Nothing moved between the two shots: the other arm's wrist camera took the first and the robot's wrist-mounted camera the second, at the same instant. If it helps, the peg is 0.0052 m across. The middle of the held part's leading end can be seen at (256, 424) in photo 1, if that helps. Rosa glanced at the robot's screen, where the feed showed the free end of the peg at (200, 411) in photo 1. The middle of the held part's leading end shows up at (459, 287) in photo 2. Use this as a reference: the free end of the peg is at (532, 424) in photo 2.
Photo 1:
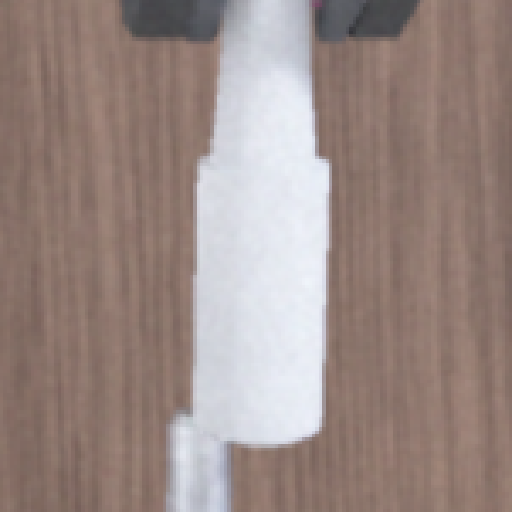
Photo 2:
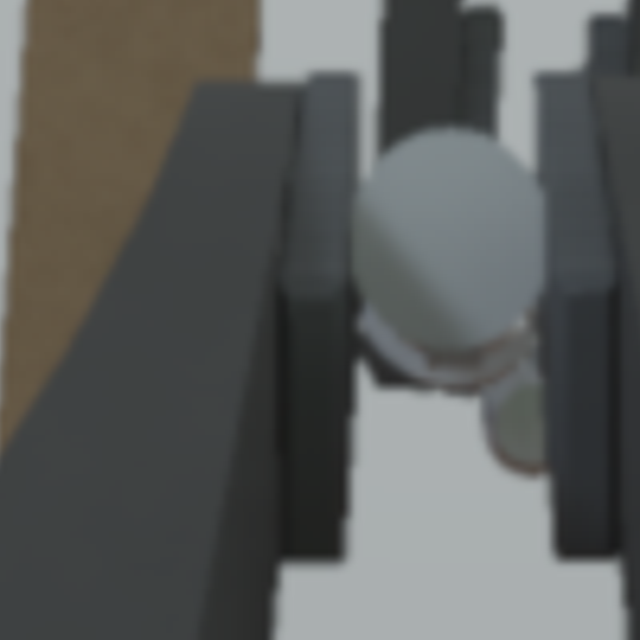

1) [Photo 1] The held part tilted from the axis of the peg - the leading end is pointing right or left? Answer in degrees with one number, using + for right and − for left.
-1
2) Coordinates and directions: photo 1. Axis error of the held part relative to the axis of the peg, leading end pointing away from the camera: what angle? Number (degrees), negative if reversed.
5
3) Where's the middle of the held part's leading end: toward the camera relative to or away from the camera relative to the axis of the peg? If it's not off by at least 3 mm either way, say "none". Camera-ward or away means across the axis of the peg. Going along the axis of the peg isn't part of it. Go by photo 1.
Toward
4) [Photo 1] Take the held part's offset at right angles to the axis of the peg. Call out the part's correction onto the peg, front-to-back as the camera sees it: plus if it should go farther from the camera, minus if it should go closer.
+6 mm
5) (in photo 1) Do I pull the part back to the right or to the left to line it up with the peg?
left
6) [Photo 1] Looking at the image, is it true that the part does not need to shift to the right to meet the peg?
Yes
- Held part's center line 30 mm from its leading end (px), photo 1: (266, 18)
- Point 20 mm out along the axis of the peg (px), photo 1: (201, 154)
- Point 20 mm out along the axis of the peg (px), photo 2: (542, 470)
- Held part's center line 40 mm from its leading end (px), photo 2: (451, 243)
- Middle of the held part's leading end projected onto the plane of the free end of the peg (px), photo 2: (459, 286)
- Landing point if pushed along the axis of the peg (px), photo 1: (256, 432)
